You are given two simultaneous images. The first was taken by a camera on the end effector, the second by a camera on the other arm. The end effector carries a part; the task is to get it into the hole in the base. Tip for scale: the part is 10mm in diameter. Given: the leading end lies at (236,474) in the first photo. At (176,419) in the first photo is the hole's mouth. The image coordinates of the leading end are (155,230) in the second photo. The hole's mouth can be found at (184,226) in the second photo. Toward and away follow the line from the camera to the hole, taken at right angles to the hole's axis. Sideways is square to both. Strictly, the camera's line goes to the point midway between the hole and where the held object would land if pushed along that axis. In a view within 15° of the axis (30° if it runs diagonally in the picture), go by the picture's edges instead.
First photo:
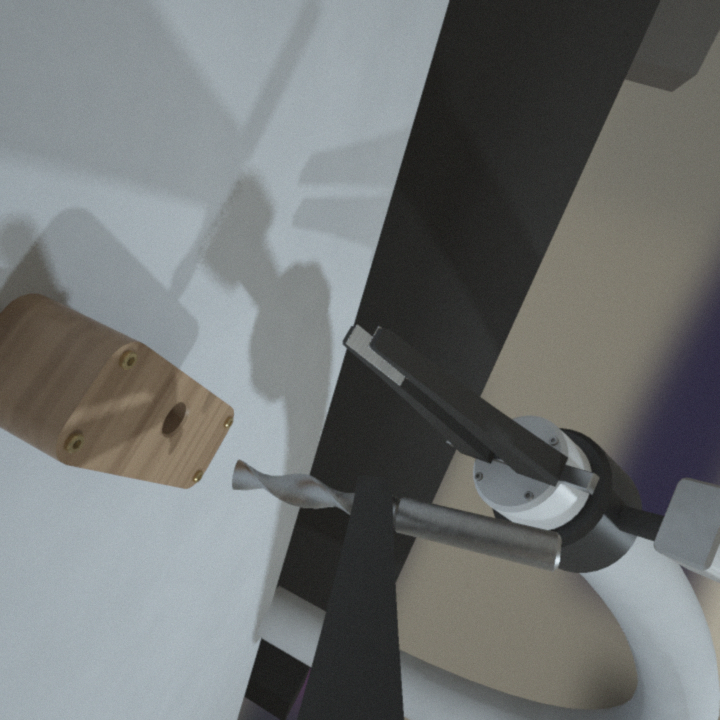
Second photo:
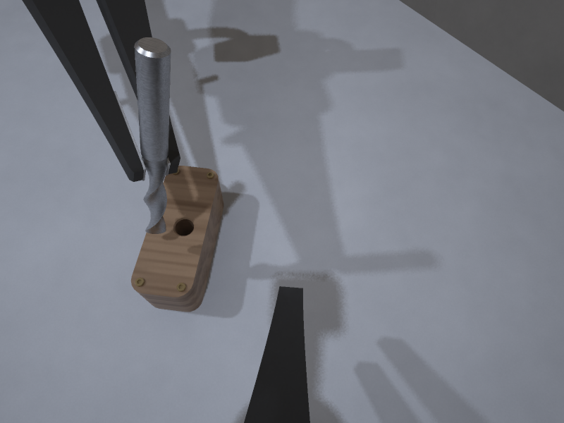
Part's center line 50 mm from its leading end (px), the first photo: (385,510)
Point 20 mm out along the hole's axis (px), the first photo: (230,447)
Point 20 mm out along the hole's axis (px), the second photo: (176,209)
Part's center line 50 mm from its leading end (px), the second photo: (154,160)
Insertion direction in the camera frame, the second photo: [-0.04, 0.49, 0.87]
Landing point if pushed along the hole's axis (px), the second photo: (166,247)
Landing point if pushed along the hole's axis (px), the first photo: (183,446)
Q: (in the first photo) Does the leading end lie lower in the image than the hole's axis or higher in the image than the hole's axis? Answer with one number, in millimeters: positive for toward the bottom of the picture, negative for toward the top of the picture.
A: 6
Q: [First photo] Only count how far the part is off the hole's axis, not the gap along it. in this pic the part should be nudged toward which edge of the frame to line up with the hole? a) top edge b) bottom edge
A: a
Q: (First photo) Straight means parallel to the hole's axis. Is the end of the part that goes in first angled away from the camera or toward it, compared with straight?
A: away
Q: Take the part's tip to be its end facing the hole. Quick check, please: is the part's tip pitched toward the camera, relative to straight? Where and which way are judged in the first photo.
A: No
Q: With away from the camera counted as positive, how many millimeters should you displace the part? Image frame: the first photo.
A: -14 mm
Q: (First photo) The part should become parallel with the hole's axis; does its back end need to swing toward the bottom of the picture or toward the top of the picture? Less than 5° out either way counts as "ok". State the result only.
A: Down
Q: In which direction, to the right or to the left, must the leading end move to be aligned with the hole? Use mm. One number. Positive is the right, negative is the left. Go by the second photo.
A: 14
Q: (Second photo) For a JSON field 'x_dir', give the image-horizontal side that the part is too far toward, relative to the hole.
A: left
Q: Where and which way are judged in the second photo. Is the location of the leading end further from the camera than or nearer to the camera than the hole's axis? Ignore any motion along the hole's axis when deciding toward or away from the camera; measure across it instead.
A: Nearer
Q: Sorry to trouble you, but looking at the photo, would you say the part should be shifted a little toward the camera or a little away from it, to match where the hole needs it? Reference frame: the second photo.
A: away
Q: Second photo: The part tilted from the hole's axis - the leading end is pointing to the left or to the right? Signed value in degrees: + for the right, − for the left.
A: -16
